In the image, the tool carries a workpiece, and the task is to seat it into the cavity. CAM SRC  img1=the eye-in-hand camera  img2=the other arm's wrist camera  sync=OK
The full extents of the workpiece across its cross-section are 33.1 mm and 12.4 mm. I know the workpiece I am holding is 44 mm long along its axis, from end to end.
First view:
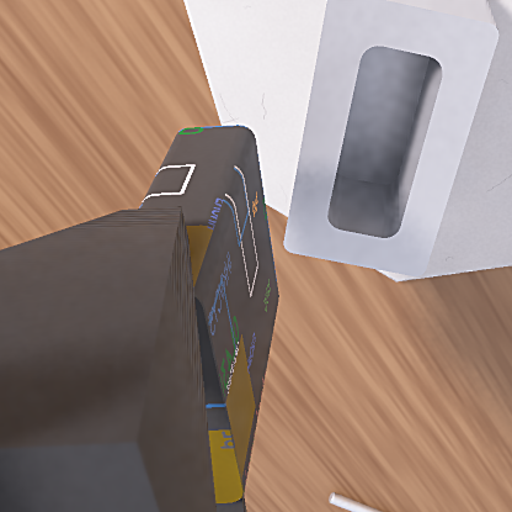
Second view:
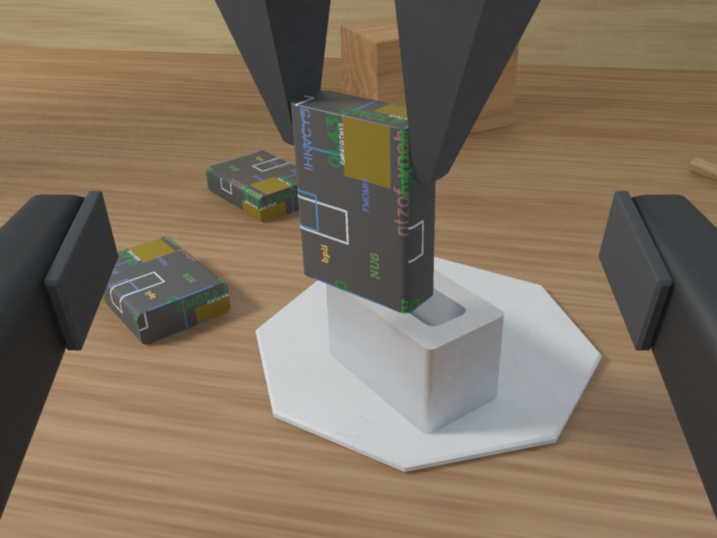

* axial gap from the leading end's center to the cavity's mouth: 17 mm
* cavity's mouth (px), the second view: (410, 292)
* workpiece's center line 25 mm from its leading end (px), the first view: (203, 313)

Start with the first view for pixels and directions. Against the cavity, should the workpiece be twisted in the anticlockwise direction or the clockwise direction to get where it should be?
clockwise

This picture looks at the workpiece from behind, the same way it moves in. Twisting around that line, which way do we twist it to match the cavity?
Clockwise.
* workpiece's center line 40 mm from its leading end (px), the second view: (362, 126)
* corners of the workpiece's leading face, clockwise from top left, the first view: (172, 128), (253, 123), (280, 306), (210, 309)
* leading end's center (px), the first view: (230, 223)
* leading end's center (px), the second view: (366, 283)
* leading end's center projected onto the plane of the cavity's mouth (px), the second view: (368, 338)
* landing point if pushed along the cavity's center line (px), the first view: (244, 176)
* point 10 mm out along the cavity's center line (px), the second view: (411, 262)
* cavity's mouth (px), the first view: (381, 149)
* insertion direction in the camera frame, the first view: [0.04, -0.61, 0.79]

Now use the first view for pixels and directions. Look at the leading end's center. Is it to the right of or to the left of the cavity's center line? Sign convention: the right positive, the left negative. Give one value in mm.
-23

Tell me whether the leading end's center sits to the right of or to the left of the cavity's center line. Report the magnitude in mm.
left, 23 mm
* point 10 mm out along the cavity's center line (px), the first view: (381, 175)

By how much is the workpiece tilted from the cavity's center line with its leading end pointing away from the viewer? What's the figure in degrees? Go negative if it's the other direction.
1

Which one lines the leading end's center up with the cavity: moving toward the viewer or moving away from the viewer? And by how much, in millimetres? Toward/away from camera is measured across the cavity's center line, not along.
toward, 10 mm

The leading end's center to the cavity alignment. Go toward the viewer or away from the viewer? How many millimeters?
toward, 10 mm
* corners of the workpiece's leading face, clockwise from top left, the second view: (300, 274), (331, 254), (437, 293), (407, 316)

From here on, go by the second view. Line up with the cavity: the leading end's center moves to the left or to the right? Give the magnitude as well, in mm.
right, 11 mm

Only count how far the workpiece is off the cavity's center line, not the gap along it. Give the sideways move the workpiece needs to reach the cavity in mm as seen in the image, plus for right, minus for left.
+11 mm

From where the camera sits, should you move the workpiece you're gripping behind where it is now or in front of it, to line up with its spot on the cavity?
Behind
